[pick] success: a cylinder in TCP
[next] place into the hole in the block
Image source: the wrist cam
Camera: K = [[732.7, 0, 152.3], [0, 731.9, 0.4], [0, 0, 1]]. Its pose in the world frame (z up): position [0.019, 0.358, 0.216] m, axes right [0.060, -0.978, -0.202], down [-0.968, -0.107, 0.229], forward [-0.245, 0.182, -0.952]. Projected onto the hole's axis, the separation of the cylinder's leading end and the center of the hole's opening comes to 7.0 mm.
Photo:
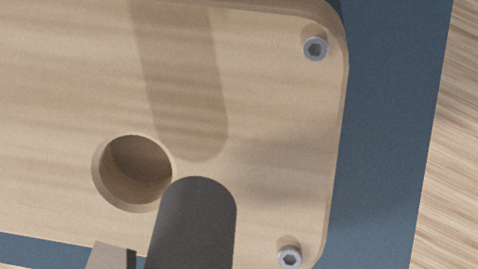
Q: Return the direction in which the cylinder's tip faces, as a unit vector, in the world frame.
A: [0.10, 0.05, -0.99]
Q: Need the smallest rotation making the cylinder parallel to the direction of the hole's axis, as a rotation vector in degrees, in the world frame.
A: [-3, 6, 0]
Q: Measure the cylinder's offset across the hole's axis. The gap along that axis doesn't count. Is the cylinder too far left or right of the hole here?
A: right
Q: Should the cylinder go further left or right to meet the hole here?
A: left
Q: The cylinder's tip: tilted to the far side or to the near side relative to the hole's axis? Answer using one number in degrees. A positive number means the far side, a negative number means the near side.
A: -5
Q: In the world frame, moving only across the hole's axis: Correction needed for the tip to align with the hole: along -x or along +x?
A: +x
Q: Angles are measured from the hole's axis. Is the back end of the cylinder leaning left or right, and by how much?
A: Right, 4°
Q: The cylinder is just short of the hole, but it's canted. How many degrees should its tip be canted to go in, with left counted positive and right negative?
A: -4°
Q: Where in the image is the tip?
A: [198, 209]
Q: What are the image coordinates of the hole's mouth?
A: [133, 172]
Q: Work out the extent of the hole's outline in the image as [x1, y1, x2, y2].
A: [97, 137, 171, 207]
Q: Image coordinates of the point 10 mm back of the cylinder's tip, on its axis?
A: [191, 250]
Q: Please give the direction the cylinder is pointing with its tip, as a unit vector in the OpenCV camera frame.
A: [0.16, -0.33, 0.93]
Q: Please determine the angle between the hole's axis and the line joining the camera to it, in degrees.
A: 30°
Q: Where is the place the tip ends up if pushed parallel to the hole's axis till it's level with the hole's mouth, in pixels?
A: [204, 187]
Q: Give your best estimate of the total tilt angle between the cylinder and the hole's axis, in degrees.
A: 7°
